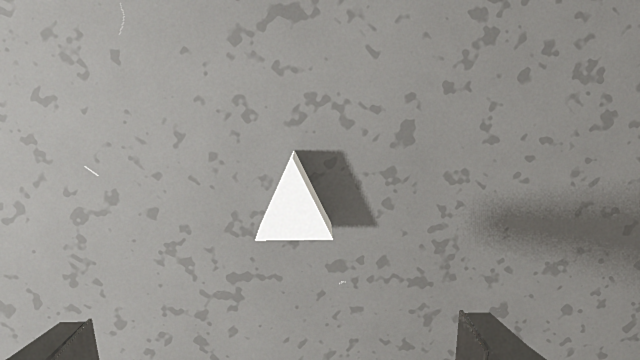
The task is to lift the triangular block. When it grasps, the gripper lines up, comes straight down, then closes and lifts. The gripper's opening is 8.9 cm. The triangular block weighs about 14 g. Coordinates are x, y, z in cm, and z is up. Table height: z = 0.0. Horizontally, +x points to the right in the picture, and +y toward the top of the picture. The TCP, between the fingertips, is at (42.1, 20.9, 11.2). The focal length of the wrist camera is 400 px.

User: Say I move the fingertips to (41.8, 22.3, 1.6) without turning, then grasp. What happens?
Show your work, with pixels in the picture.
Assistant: Open fingertips: (193, 186) and (383, 182)
Their height above the table: 1.6 cm
Way in: clear.
The fingers overlap it by 0.5 cm from their tips.
Width at the pads: 1.9 cm
Once gripped, the pads press on it about 25° from head-on.
Weight: about 14 g
Center of mass: (294, 206), 1.2 cm horizontally from the middle of where it's gripped
The pads can hold that.
Answer: It's held firmly, and lifts cleanly.

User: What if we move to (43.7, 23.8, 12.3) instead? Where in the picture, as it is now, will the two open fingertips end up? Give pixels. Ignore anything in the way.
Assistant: (129, 257) and (563, 247)

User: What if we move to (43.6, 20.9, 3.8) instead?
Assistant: (225, 231) and (433, 227)

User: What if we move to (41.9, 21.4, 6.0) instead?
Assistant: (165, 240) and (405, 235)

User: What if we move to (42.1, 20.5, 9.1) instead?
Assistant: (135, 312) and (431, 305)
